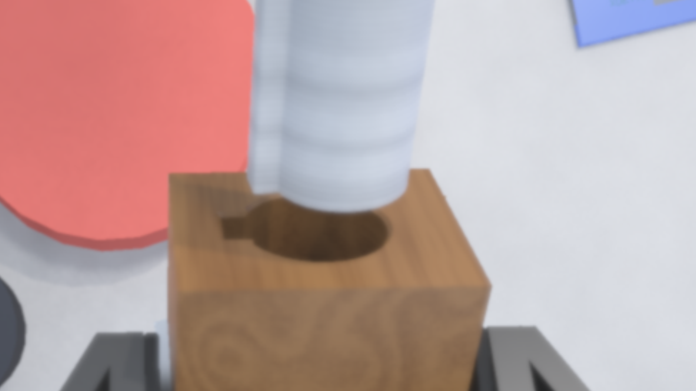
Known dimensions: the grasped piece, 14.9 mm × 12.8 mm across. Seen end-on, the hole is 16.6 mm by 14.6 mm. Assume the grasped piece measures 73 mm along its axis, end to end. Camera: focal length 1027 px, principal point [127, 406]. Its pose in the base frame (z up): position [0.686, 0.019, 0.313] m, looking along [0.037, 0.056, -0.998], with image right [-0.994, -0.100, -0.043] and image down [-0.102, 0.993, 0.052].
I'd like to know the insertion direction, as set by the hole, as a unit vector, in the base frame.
[-0.08, 0.81, -0.58]
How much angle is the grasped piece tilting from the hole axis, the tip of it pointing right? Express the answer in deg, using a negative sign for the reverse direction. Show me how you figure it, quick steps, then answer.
Tip at [337, 182]
10 mm back along its center line: [348, 79]
If it were straight, that would be at [349, 79]
The difference has a component of 1.0 px left
At about 11.37 px/mm, that's 1.0 / 11.37 = 0.1 mm
Its back end leans asin(0.1 / 10) = 1° that way, so its tip points right
Answer: 1
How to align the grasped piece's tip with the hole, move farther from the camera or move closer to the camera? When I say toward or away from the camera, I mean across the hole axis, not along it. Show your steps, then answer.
Tip at [337, 182], hole at [314, 224]
Gap along the axis ≈ 5.8 mm
Pushed straight in, it lands at [331, 236]
Its miss has a component of 11.1 px closer to the camera
Scale that way ≈ 4.78 px/mm
Offset = 11.1 / 4.78 = 2.3 mm
Answer: farther
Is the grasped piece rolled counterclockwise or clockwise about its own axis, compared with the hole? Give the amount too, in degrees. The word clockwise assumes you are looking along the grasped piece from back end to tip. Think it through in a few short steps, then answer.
Across its tip, its midline runs from [260, 187] to [413, 176]
Matched to the hole, that would run from [259, 184] to [415, 180]
So it's rolled about 5° counterclockwise
Answer: 5° counterclockwise
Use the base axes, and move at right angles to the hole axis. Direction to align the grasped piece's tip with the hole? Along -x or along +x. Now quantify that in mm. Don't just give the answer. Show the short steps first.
Move right ≈ -1.7 mm, along [-0.99, 0.00, 0.13]
Move farther from the camera ≈ 2.3 mm, along [-0.11, -0.58, -0.81]
x: -1.7 × -0.99 + 2.3 × -0.11 = 1.4 mm
Answer: 1.4 mm +x
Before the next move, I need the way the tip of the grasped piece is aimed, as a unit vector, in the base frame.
[-0.08, 0.81, -0.58]
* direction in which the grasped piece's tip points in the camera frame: [0.03, 0.79, 0.62]
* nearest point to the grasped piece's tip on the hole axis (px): [320, 170]
